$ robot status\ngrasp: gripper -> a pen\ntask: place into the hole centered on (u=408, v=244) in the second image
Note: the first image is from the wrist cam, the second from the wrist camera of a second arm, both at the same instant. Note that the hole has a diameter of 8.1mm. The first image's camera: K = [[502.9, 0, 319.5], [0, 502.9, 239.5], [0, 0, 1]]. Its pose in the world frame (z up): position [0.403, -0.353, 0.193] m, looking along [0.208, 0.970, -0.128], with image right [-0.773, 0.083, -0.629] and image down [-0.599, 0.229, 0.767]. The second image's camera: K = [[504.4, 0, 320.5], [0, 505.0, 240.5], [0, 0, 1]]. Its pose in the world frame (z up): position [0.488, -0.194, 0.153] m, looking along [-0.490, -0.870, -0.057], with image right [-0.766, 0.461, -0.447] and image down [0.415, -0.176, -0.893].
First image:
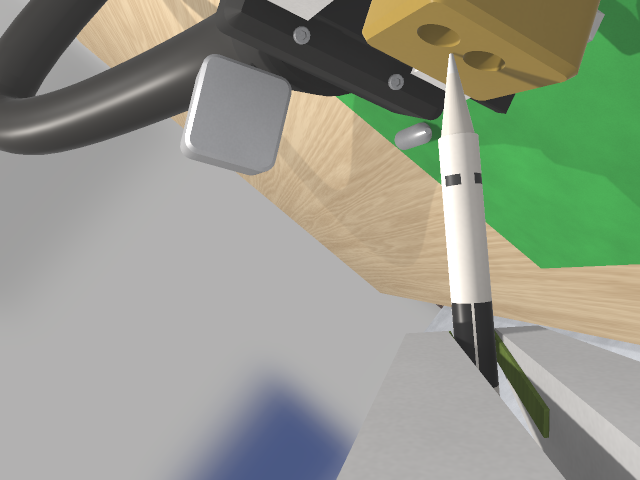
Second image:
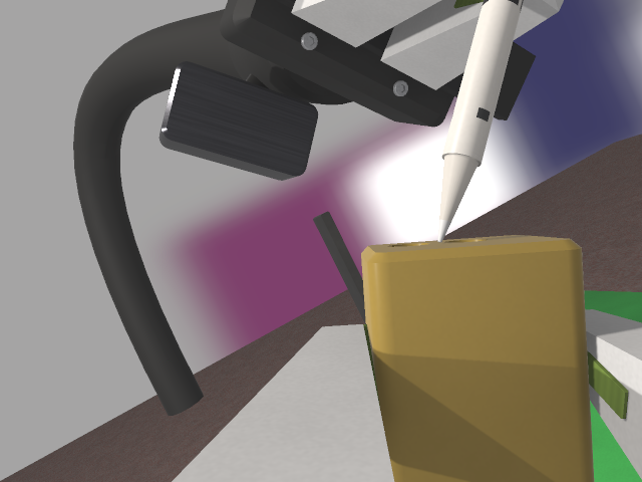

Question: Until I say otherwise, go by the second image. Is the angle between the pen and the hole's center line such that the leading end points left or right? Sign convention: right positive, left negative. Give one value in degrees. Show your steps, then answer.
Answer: Leading end at (439, 242)
30 mm back along its center line: (479, 92)
If it were straight, that would be at (429, 79)
The difference has a component of 51.4 px right
At about 5.52 px/mm, that's 51.4 / 5.52 = 9.3 mm
Its rear end leans asin(9.3 / 30) = 18° that way, so its leading end points left
Answer: -18
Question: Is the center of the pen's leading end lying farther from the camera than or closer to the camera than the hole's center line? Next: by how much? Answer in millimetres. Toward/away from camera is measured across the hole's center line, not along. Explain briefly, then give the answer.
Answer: The second image: leading end at (439, 242), hole at (408, 244)
The first image: leading end at (451, 54), hole at (438, 35)
Let g be the gap along the axis, d the offset away from the second image's camera, and s the offset to the right in the second image
s ≈ 5.8 mm
In the second image it looks 0.2 mm out along the axis: 1.0 g + 0.06 d = 0.2
In the first image it looks 3.4 mm across the axis (right is positive): 0.61 d + 0.8 s = 3.4
Solving: g = 0.3 mm, d = -2.0 mm
Answer: closer, 2.0 mm
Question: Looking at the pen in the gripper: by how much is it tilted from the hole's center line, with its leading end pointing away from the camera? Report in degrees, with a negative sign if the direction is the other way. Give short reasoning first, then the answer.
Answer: If it were straight, the pen would be seen about 87° from end-on
It's seen about 99° from end-on
Its rear end leans 99 - 87 = 12° farther from the camera, so its leading end points closer to the camera
Answer: -12
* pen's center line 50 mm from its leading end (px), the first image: (472, 315)
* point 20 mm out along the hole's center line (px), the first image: (405, 140)
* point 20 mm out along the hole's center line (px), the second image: (401, 140)
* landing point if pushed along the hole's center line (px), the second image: (439, 243)
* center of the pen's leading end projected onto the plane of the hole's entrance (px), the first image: (451, 52)
